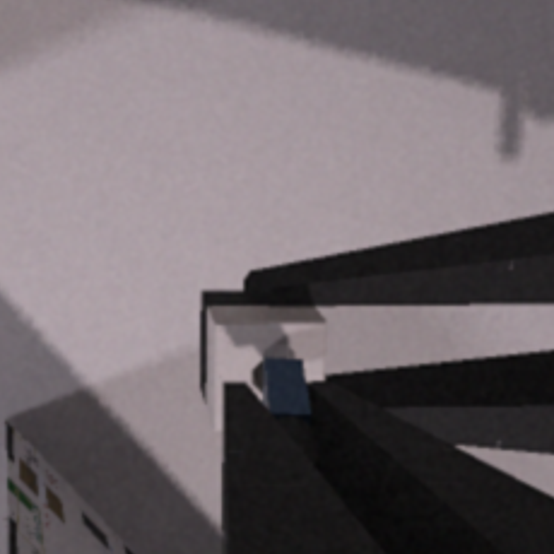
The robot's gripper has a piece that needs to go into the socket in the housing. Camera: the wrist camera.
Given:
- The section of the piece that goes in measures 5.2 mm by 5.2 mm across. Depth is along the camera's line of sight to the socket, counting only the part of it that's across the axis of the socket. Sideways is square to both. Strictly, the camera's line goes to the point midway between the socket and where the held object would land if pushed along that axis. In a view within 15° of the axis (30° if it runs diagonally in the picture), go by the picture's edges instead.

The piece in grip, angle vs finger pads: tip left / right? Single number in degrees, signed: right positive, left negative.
+7
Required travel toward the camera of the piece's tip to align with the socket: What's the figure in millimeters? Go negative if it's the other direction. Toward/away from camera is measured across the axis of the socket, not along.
-2.8
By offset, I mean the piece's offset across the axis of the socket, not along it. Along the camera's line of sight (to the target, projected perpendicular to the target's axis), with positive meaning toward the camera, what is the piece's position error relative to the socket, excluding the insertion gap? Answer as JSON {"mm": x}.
{"mm": 2.8}
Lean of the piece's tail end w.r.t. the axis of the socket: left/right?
Left
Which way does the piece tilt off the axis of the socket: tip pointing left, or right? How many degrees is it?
11° right
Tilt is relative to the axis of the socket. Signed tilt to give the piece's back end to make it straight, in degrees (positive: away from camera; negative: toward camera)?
-7°
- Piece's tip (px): (278, 356)
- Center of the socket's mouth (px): (269, 376)
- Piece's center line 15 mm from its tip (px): (283, 403)
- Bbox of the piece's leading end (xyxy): [262, 342, 294, 370]
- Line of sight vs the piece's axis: 29°
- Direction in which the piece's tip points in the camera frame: [0.09, -0.38, 0.92]
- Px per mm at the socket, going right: 5.9
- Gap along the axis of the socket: 1.2 mm
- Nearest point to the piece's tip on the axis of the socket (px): (270, 378)
